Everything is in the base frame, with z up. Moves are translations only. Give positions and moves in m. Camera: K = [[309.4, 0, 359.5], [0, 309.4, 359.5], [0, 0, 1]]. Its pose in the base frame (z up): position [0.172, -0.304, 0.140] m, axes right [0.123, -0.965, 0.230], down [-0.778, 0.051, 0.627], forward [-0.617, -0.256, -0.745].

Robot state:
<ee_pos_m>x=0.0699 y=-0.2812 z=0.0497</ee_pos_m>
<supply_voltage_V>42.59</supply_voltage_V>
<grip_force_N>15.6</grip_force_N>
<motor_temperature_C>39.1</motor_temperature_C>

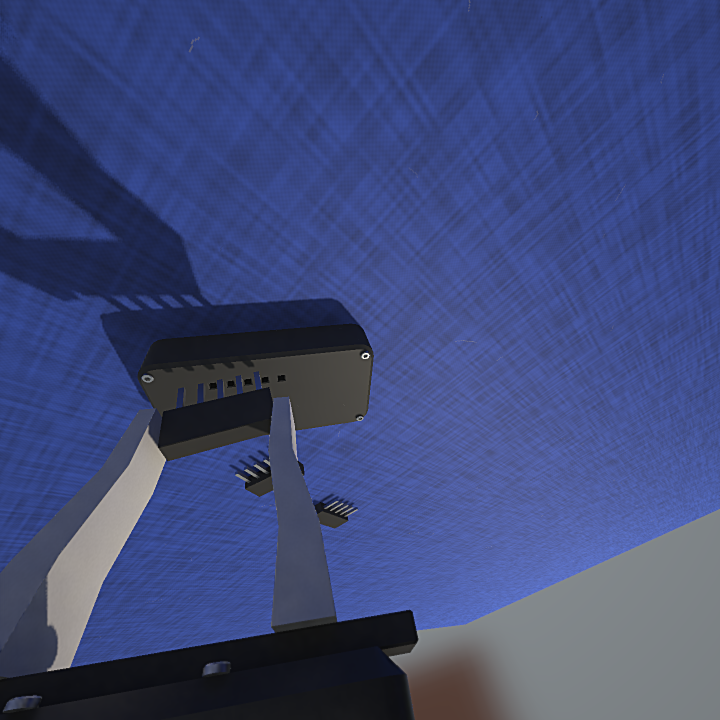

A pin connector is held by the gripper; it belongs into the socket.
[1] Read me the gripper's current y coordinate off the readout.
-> -0.2812 m
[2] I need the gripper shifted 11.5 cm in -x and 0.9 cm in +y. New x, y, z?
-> x=-0.0451 y=-0.2722 z=0.0497
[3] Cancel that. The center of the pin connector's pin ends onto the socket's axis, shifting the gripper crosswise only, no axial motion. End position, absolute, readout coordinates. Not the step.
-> x=0.0636 y=-0.2921 z=0.0497
